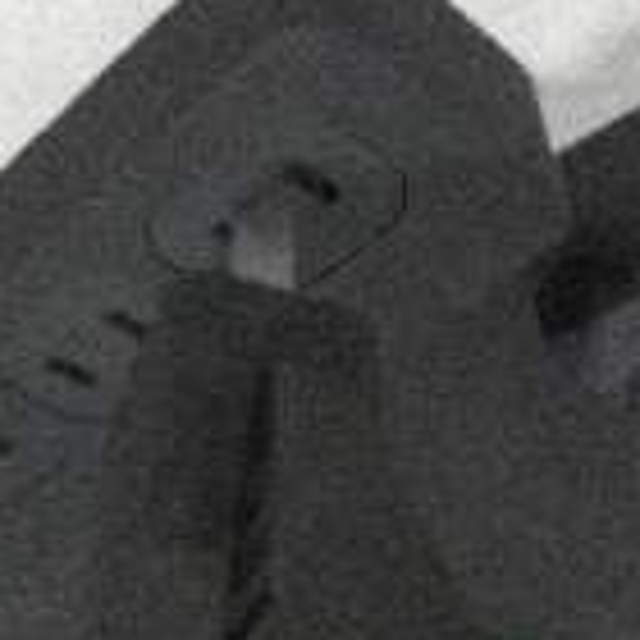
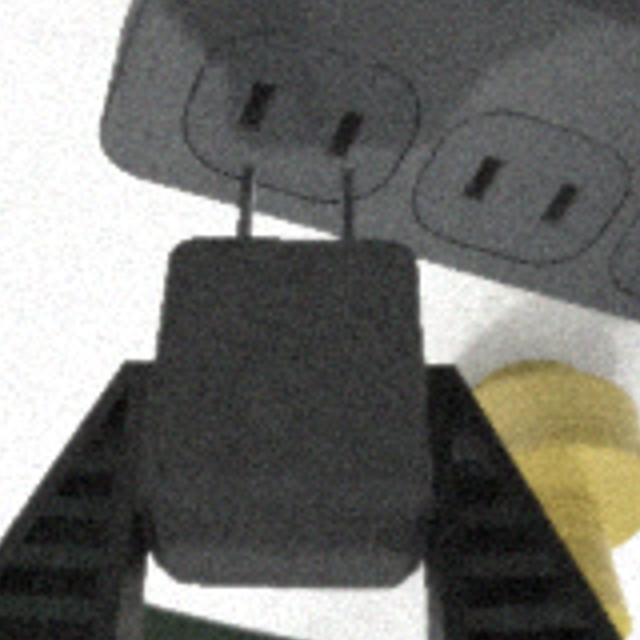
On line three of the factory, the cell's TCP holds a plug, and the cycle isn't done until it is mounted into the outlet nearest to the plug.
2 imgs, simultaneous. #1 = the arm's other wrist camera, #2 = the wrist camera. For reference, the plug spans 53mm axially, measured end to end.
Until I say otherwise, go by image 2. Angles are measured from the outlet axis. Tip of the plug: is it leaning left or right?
Right.
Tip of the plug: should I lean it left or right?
Left.
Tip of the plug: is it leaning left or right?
Right.
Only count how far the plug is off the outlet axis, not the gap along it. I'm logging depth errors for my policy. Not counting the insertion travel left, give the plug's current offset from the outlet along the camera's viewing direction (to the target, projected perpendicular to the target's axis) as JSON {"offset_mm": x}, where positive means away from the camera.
{"offset_mm": 4.4}
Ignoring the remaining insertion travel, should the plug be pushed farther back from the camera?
No.
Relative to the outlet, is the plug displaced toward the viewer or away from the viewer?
Away from the viewer
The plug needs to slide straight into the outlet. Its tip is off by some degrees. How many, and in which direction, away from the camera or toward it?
4 degrees, toward the camera.
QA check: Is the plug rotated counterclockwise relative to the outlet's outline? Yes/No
Yes
